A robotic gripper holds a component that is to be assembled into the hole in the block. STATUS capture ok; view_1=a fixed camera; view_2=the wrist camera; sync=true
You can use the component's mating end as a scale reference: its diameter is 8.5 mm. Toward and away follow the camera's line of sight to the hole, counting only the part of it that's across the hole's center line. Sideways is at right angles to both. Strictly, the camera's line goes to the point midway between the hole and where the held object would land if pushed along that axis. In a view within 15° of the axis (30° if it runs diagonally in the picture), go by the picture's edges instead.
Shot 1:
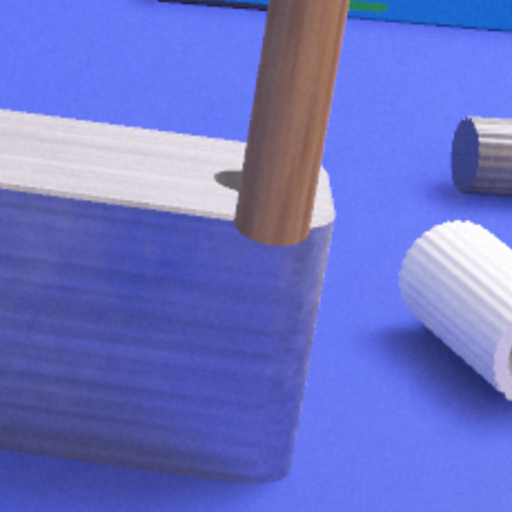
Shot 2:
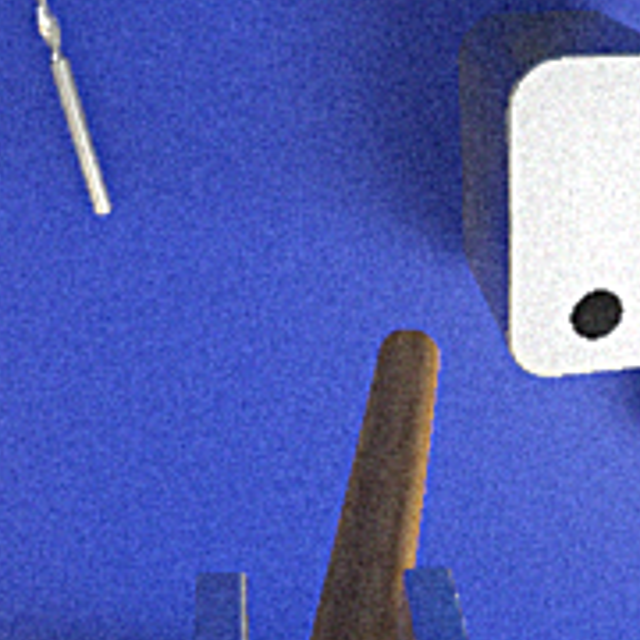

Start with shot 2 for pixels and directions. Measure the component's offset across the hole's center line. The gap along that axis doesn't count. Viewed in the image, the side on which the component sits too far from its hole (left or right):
Left
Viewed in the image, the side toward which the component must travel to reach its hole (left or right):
Right
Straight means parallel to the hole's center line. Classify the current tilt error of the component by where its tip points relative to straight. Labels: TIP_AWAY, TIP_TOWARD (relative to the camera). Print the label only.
TIP_AWAY
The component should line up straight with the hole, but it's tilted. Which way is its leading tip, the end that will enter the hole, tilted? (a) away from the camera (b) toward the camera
a
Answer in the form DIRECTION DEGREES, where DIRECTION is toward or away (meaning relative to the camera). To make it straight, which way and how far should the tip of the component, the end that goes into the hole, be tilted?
toward 6
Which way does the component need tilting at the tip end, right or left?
Left
